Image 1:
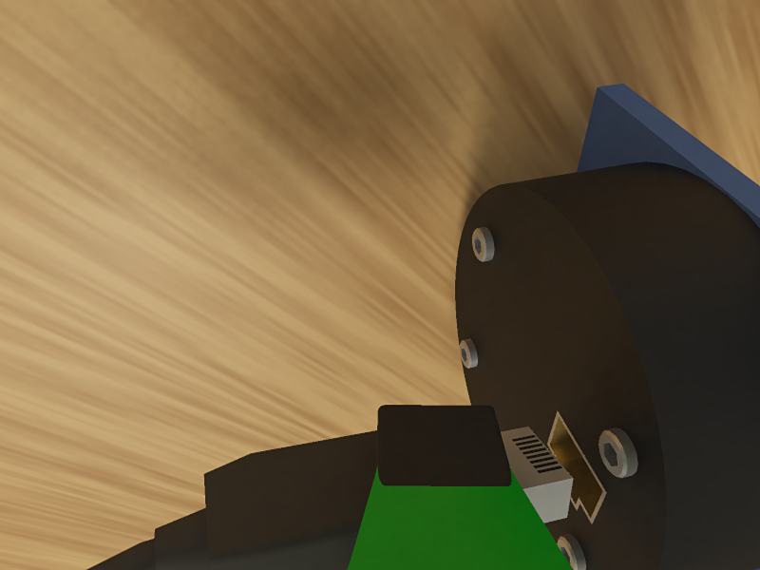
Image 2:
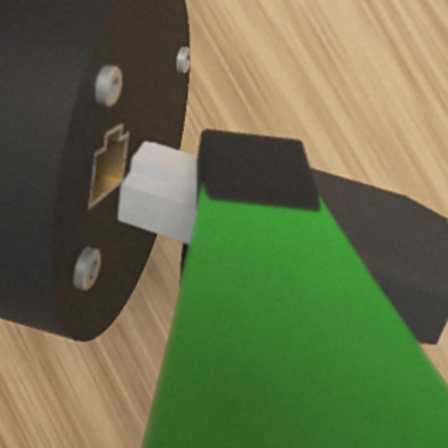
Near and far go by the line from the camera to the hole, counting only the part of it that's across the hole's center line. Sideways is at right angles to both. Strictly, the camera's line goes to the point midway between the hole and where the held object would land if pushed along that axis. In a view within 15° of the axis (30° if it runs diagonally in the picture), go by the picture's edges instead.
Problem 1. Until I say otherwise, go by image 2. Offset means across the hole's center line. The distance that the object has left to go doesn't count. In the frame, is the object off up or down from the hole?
down
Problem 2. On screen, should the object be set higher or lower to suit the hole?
higher
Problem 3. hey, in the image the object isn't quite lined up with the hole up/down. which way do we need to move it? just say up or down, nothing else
up
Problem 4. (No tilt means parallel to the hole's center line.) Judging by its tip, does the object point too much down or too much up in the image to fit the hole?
up
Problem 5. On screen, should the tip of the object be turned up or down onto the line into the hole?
down
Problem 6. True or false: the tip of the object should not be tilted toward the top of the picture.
True
